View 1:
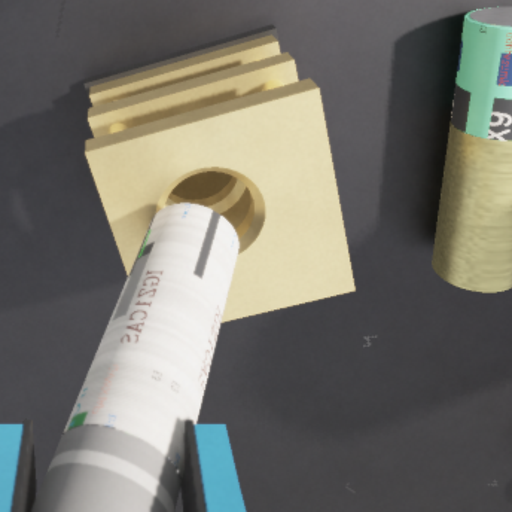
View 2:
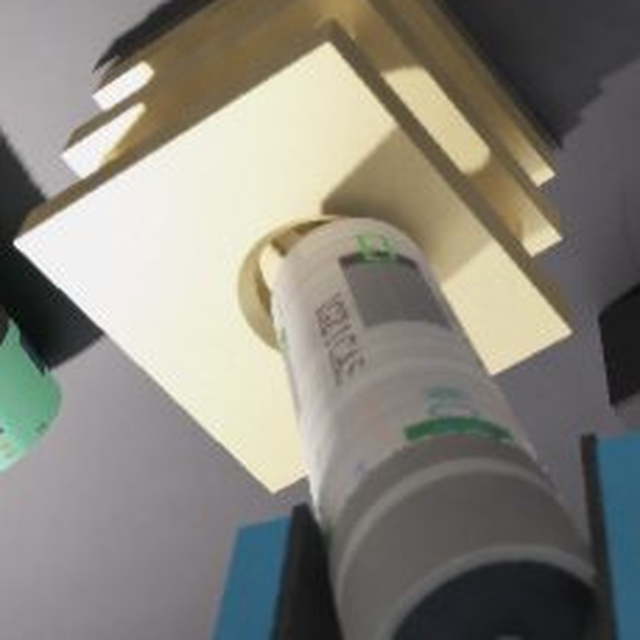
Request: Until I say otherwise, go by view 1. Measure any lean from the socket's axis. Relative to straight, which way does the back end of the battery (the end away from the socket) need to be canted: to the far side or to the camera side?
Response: Camera side
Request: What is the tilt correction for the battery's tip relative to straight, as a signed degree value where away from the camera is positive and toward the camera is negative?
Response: +6°
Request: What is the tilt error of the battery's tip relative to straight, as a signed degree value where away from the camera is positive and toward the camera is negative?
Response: -6°
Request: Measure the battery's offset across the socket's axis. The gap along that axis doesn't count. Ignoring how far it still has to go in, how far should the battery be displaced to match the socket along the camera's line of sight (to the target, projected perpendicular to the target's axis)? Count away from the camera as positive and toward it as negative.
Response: -1.4 mm
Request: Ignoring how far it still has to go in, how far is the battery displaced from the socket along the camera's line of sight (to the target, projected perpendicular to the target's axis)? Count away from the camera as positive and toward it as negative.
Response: +1.4 mm
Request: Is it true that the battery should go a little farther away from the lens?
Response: No
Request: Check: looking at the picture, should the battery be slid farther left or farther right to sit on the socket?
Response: Farther right
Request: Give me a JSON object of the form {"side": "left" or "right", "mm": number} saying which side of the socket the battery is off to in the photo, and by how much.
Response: {"side": "left", "mm": 4.4}
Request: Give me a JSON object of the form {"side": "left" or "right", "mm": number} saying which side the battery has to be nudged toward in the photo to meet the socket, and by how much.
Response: {"side": "right", "mm": 4.4}
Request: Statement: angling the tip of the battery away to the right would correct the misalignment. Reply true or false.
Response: false
